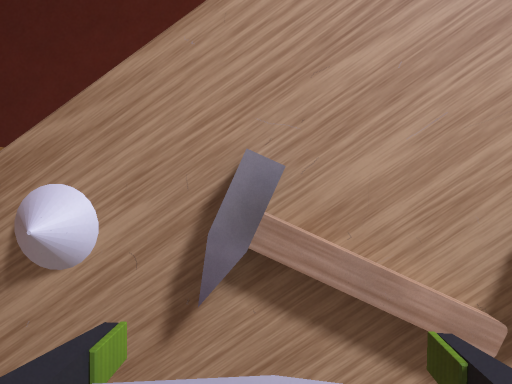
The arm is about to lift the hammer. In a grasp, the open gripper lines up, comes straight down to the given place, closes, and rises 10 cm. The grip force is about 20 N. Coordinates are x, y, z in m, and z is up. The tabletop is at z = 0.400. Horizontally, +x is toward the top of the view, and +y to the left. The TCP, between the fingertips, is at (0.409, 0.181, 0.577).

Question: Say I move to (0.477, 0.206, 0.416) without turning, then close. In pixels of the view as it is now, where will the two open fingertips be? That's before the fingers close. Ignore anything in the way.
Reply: (177, 149) and (304, 151)

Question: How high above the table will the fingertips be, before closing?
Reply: 0.016 m

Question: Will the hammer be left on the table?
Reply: Yes.

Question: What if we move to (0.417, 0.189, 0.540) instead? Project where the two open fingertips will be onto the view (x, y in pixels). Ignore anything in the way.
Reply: (141, 282) and (368, 288)

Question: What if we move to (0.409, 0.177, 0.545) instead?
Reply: (170, 306) and (406, 313)

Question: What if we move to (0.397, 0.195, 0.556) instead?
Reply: (111, 349) and (363, 358)

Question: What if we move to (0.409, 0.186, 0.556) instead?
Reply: (136, 316) and (390, 324)

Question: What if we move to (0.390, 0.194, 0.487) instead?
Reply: (168, 307) and (336, 312)
